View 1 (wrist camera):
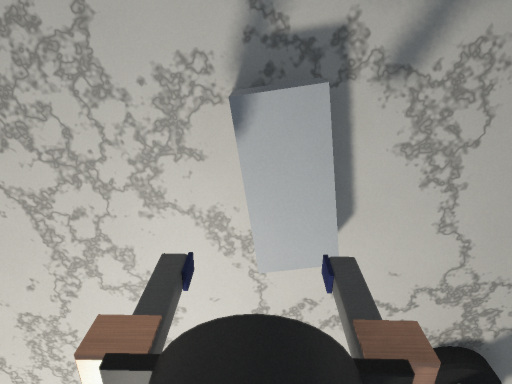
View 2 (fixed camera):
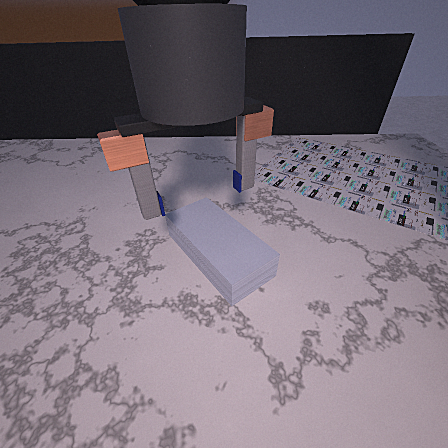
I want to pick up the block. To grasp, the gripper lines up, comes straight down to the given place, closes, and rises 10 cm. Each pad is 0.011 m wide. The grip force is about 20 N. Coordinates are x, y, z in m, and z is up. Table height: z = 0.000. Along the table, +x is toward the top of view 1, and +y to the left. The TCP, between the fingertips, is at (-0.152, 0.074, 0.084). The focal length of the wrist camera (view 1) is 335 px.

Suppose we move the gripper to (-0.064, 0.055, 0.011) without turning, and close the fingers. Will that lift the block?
No

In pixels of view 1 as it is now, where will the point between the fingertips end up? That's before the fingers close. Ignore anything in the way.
(292, 62)
